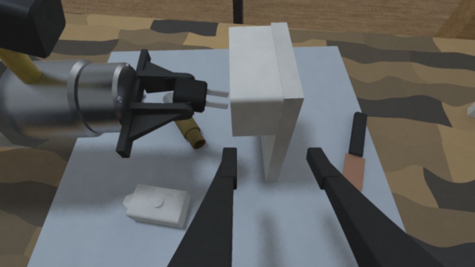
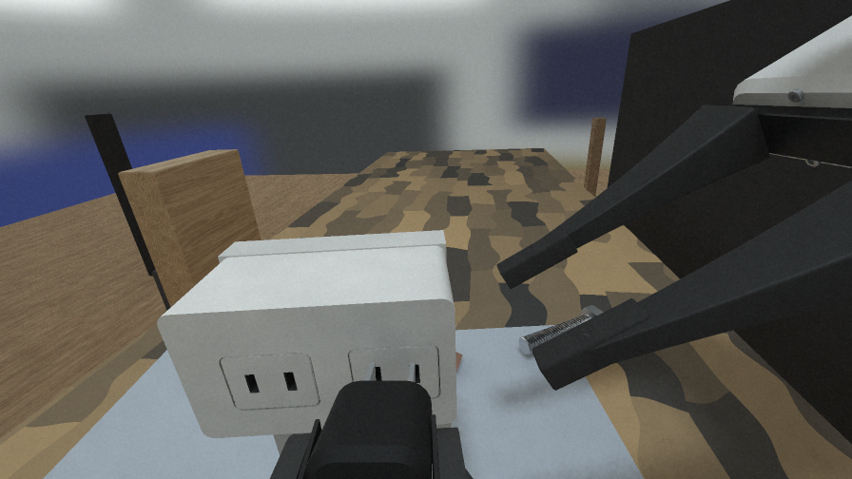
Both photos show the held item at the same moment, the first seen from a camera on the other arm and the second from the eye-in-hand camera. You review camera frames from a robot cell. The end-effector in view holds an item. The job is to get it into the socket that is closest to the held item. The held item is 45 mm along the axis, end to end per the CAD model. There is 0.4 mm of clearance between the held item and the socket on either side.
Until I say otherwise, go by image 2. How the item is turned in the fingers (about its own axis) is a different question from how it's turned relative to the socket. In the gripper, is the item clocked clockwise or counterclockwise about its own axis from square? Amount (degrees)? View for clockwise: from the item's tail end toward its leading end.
0.3° clockwise
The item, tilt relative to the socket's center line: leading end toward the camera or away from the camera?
away
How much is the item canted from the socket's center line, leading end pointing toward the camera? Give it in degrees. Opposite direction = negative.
-12.3
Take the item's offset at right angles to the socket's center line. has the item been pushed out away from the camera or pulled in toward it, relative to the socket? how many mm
pulled in toward the camera, 4.2 mm
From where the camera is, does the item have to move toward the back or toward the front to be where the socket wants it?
back
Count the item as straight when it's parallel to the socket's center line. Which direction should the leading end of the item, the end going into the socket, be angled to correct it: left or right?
left
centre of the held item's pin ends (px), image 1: (228, 100)
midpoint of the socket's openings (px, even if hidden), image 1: (231, 104)
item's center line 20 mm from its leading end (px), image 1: (204, 97)
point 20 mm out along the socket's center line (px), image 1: (208, 104)
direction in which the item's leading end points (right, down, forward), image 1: [0.98, 0.12, 0.17]
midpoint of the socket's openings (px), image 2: (395, 375)
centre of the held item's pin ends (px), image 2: (393, 370)
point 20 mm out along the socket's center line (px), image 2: (392, 428)
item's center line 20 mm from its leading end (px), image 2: (384, 412)
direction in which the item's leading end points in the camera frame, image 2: [0.02, -0.18, 0.98]
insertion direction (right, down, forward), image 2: [-0.03, -0.39, 0.92]
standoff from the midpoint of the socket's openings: 0.25 cm
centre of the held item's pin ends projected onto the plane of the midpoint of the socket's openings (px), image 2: (393, 365)
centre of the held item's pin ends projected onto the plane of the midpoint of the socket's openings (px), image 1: (231, 100)
